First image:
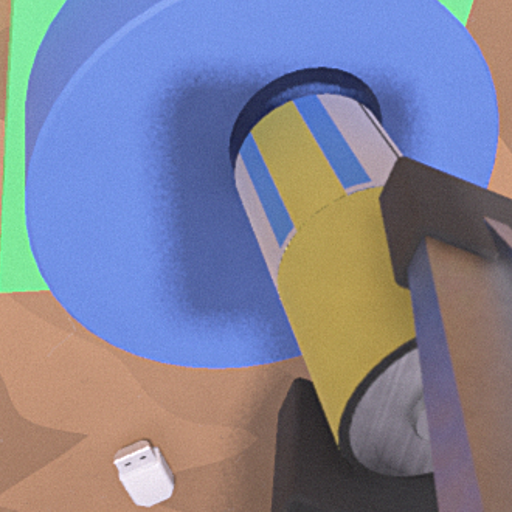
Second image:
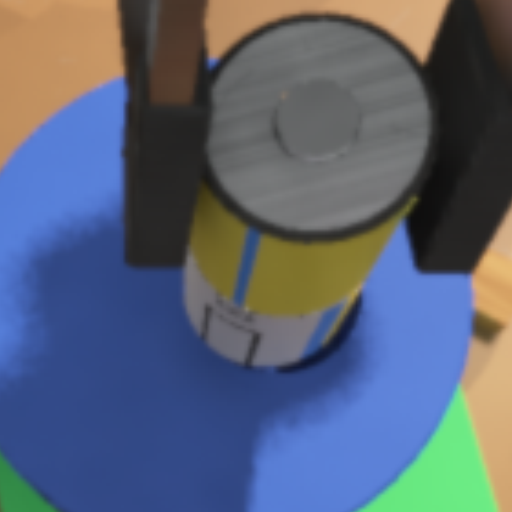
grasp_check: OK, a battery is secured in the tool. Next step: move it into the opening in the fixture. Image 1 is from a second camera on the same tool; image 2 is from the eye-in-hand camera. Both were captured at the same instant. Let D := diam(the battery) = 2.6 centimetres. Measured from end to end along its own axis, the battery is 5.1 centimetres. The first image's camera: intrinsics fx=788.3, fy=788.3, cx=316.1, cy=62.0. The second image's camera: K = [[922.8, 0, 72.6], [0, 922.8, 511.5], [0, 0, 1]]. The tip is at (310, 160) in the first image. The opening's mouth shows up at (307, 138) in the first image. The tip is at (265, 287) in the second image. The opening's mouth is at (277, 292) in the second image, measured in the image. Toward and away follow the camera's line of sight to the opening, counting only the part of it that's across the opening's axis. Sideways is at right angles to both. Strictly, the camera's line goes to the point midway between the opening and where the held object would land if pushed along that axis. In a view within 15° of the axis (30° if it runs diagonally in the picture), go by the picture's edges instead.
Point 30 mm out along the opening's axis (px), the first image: (373, 254)
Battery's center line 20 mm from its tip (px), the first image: (352, 237)
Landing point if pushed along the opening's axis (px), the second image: (263, 295)
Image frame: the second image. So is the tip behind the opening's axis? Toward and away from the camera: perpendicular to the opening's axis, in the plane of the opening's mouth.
No
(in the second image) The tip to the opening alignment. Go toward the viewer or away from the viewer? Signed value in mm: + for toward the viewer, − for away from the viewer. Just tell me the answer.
-1.1
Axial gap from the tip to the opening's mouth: 3.5 mm
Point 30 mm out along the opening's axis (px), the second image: (304, 213)
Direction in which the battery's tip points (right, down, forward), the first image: [-0.32, -0.45, 0.83]
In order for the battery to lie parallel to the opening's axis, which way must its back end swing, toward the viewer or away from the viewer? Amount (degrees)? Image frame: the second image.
0.3 deg away
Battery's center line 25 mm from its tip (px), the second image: (285, 222)
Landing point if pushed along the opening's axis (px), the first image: (304, 149)
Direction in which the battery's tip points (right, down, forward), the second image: [0.10, 0.11, 0.99]
